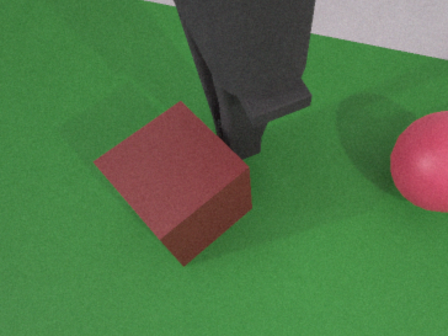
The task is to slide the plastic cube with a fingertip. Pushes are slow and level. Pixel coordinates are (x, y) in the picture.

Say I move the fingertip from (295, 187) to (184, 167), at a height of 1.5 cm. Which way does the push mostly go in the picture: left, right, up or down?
left

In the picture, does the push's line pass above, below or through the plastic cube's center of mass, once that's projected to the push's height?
Above it

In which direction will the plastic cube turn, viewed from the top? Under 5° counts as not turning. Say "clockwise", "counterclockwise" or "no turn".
counterclockwise
